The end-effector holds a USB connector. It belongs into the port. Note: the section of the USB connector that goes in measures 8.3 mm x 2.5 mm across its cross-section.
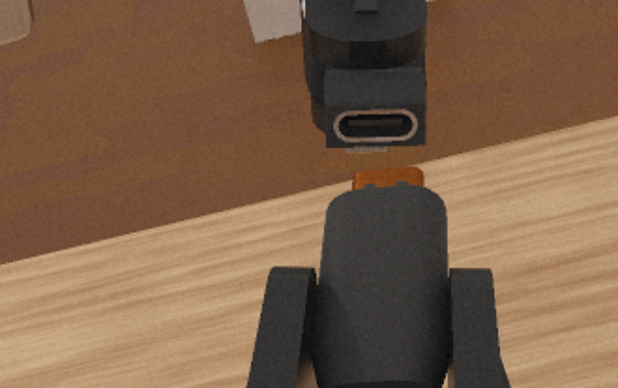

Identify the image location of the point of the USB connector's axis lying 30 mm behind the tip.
(379, 369)

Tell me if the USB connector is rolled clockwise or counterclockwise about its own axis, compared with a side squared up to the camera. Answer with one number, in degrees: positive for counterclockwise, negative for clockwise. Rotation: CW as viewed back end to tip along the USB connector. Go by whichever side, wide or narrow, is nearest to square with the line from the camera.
10

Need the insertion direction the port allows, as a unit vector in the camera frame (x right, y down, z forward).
[-0.03, -0.57, 0.82]

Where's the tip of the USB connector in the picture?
(388, 176)

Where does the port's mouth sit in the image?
(375, 125)

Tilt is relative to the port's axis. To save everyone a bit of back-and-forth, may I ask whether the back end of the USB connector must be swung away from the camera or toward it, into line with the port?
Toward

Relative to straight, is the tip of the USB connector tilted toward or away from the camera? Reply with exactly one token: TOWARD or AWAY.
TOWARD

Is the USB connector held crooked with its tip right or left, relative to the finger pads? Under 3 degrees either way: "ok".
ok

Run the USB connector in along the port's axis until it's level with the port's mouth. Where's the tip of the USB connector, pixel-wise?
(386, 144)

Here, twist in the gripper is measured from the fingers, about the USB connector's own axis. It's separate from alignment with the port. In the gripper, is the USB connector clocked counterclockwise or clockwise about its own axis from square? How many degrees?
counterclockwise, 7 degrees

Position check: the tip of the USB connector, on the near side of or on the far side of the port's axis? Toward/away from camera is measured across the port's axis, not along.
far side

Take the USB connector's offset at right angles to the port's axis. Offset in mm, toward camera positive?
-3 mm

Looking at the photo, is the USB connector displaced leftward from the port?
No

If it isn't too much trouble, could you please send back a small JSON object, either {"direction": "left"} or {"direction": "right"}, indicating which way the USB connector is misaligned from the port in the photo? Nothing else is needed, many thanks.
{"direction": "right"}

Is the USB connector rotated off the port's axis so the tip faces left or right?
right

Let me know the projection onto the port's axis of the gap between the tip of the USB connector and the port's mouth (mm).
7 mm

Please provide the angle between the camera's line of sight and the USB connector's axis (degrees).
38 degrees

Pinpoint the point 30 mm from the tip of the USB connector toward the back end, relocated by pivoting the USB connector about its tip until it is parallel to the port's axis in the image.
(399, 347)

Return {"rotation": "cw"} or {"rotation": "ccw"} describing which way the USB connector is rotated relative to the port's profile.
{"rotation": "ccw"}

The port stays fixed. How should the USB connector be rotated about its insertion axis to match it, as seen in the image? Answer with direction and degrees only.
clockwise 7 degrees
